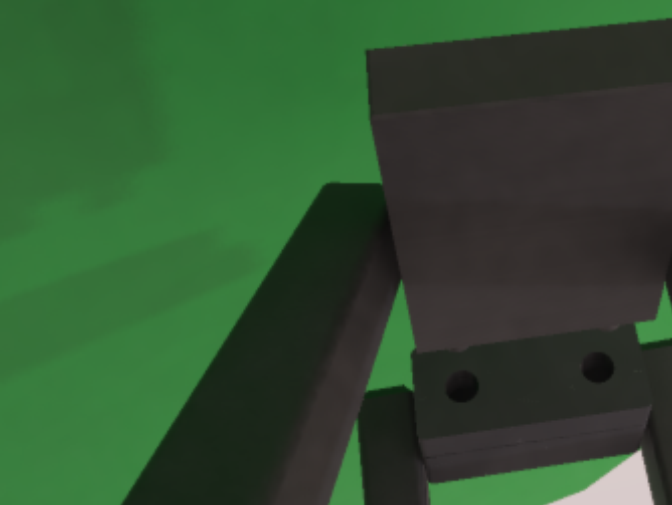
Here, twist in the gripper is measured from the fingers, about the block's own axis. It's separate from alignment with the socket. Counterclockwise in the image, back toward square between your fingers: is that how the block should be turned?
No
